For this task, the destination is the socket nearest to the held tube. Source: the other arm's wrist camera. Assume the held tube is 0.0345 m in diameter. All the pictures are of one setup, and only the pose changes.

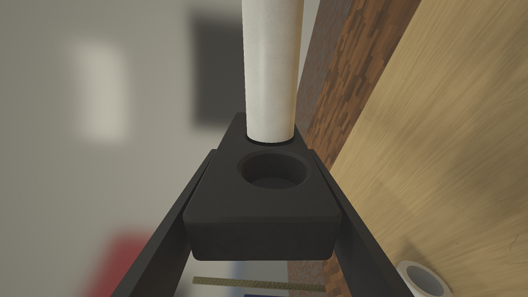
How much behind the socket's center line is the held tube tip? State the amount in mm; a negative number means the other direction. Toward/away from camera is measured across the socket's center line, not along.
0.1
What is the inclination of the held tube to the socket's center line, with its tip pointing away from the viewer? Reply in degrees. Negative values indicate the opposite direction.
0
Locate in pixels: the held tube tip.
(270, 133)
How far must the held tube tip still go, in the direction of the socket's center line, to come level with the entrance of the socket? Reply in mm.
1.6 mm

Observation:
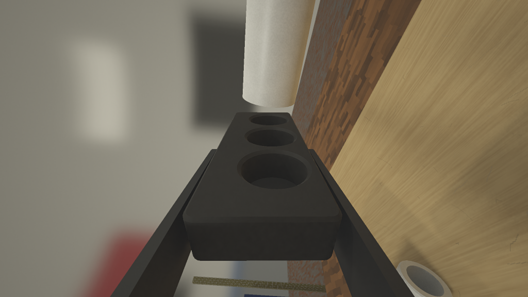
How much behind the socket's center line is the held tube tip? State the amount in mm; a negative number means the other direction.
-4.8
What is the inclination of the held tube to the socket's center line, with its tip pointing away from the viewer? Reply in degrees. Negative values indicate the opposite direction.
6
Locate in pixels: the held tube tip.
(268, 98)
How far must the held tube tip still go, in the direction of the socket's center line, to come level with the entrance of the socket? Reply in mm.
28.1 mm

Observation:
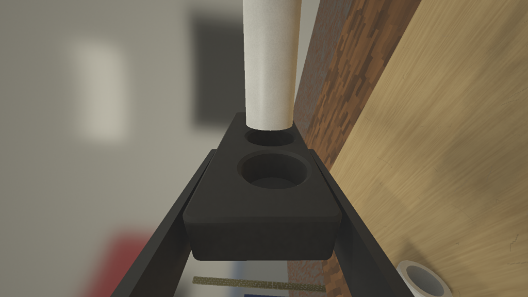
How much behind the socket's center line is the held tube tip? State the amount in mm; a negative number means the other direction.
4.0
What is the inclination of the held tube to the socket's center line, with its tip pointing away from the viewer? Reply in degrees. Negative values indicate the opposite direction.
-3
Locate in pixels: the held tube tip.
(269, 123)
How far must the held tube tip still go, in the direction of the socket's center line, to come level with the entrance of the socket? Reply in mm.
7.8 mm

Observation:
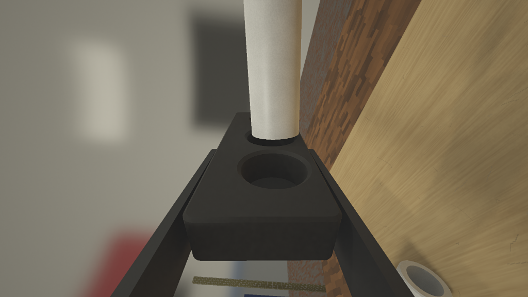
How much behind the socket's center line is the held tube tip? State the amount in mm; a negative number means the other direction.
-0.5
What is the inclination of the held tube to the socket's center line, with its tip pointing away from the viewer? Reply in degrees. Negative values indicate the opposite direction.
-6
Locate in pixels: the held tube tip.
(275, 132)
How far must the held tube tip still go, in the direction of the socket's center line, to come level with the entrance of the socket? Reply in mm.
2.2 mm

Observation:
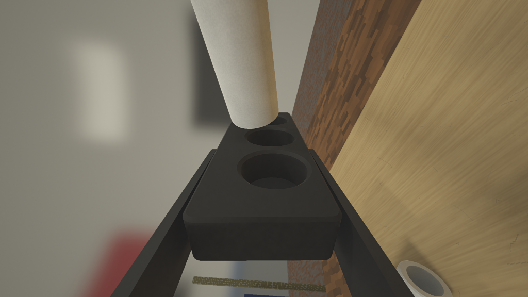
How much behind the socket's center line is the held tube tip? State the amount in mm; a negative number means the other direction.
1.6
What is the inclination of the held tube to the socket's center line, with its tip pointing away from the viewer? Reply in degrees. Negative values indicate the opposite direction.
20
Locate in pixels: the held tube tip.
(254, 113)
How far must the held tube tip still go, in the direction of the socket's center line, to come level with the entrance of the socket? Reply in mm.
16.5 mm

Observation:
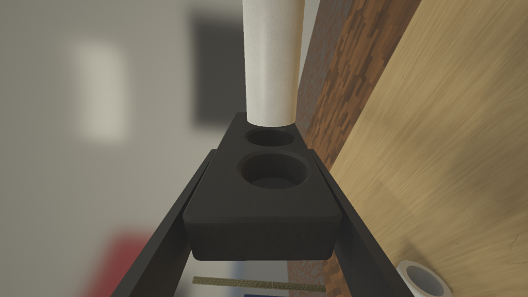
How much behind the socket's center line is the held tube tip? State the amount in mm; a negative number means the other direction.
0.0
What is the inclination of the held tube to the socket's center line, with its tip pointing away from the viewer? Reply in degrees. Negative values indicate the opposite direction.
0
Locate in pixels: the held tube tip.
(271, 119)
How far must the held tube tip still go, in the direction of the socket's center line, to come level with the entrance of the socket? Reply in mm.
12.6 mm

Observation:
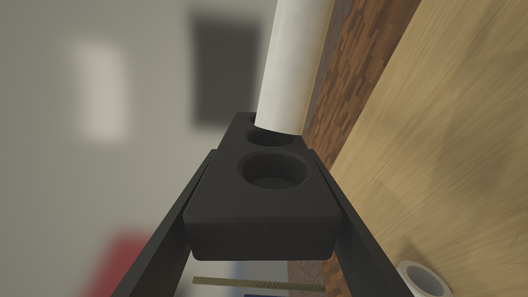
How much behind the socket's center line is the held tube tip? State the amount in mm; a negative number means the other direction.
-3.1
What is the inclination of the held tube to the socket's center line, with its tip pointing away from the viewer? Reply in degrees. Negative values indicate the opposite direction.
-14
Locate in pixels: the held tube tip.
(278, 129)
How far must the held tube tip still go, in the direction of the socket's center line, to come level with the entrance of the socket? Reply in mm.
6.0 mm

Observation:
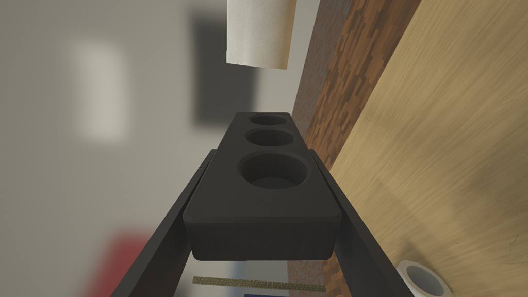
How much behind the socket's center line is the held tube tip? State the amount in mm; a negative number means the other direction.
-12.0
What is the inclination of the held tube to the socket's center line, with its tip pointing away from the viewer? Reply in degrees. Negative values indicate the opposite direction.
0
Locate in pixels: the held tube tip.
(257, 66)
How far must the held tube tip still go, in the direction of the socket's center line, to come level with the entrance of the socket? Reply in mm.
47.6 mm
